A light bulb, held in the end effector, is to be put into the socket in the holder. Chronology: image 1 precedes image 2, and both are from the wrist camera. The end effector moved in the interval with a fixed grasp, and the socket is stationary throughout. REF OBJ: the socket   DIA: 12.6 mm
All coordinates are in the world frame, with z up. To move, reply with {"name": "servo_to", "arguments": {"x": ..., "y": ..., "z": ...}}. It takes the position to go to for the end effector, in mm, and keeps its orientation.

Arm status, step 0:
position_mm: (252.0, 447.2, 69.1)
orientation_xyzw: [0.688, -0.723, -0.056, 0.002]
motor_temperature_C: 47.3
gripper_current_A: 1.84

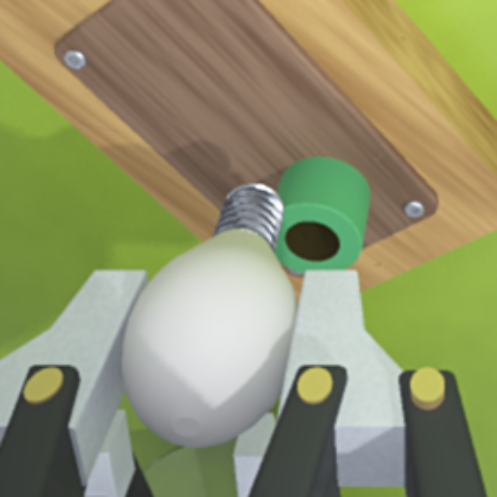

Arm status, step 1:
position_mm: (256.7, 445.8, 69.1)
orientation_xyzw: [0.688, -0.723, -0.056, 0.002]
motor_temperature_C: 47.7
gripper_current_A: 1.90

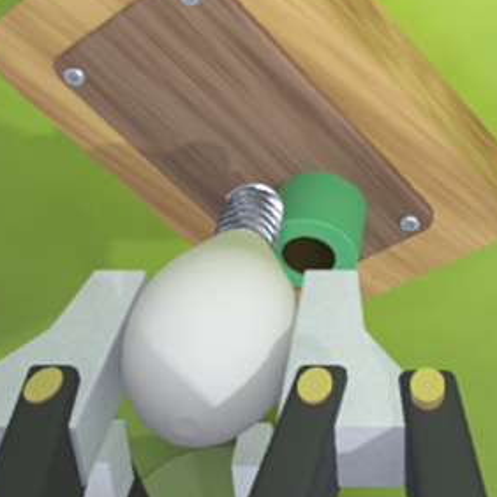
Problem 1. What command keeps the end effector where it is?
{"name": "servo_to", "arguments": {"x": 256.7, "y": 445.8, "z": 69.1}}
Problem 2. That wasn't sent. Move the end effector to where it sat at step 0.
{"name": "servo_to", "arguments": {"x": 252.0, "y": 447.2, "z": 69.1}}
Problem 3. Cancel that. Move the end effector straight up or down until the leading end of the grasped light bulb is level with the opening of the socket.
{"name": "servo_to", "arguments": {"x": 256.7, "y": 445.8, "z": 58.5}}
